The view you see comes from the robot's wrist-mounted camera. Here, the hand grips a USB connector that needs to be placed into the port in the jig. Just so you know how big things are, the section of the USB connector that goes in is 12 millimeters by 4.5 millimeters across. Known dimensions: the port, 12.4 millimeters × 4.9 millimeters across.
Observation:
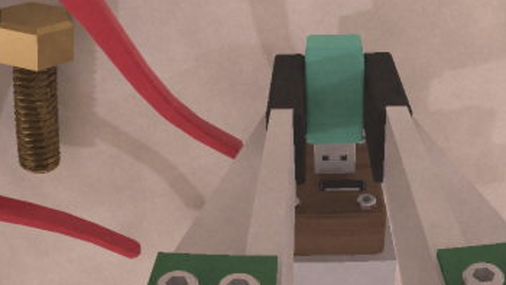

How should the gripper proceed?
Shift the USB connector 2.4 mm right and 5.6 mm closer to the camera. Then guide it straight in.
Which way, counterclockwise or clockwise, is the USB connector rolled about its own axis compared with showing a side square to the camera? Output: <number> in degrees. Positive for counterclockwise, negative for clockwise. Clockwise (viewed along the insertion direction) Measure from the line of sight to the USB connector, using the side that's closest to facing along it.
2
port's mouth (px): x=342, y=185
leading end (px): x=334, y=170
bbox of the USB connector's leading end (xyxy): [314, 165, 355, 174]
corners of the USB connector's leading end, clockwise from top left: x=314, y=166, x=354, y=165, x=355, y=173, x=314, y=174
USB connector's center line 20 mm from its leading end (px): x=334, y=111
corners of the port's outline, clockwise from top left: x=320, y=181, x=363, y=180, x=364, y=190, x=321, y=190
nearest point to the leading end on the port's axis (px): x=342, y=180
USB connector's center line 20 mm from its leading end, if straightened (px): x=335, y=111
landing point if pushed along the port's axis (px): x=334, y=175
